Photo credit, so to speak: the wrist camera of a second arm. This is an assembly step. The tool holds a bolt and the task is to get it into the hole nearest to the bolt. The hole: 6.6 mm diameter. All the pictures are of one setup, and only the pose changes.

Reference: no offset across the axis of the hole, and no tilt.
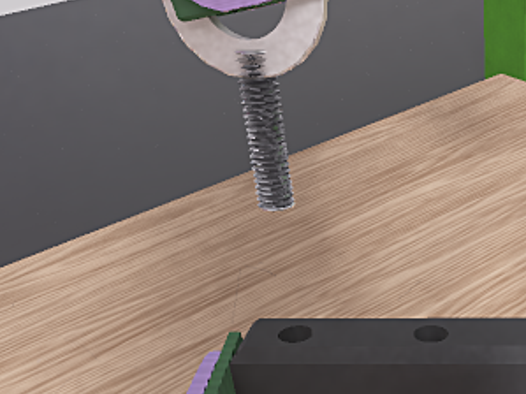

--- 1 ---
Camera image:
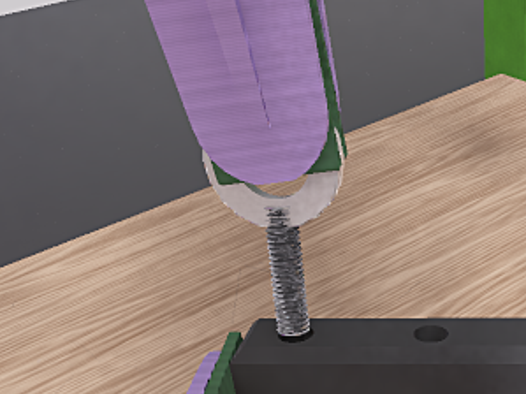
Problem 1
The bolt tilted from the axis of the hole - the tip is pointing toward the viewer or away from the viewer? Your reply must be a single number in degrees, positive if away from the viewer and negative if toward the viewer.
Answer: -8
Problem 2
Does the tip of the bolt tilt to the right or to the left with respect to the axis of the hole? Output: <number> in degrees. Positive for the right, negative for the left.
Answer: -2
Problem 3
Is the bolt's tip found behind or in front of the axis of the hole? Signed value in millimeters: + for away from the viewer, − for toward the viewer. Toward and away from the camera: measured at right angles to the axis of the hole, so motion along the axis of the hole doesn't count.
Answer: 0.0
